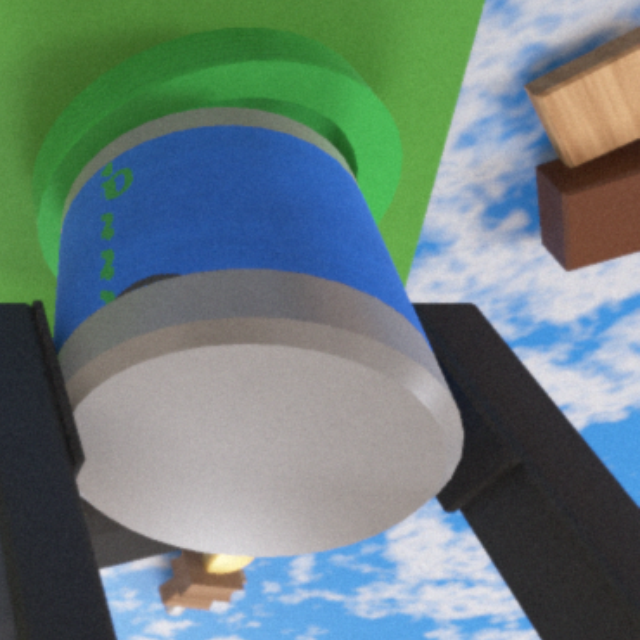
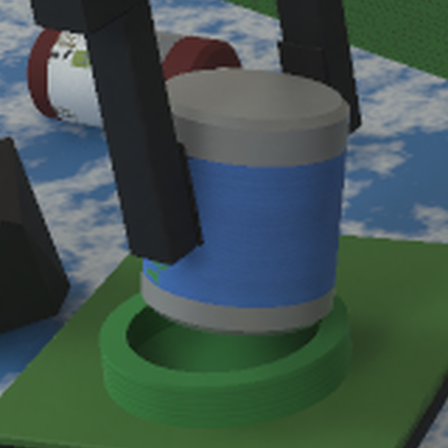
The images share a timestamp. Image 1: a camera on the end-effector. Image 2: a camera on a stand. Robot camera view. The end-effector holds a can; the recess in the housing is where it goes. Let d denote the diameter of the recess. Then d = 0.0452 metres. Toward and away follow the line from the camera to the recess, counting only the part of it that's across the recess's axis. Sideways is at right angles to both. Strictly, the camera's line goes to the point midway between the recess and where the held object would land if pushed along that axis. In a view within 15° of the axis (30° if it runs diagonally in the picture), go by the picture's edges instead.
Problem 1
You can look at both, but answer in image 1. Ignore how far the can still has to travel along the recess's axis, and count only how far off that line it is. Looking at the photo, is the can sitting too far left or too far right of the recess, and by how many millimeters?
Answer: Too far left, 1.9 mm
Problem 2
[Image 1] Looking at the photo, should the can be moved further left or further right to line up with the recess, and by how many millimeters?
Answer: Further right, 1.9 mm
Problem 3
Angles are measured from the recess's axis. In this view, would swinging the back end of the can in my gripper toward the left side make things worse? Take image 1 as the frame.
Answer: Yes
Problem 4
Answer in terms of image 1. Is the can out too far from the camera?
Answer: No
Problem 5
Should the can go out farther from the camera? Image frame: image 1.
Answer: Yes
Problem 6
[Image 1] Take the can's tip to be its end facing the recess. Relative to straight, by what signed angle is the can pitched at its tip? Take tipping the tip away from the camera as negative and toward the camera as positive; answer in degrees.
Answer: -9°
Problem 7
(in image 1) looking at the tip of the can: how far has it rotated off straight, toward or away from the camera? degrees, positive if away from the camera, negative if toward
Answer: +9°
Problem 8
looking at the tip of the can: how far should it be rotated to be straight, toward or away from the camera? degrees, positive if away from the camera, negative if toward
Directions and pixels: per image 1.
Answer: -9°
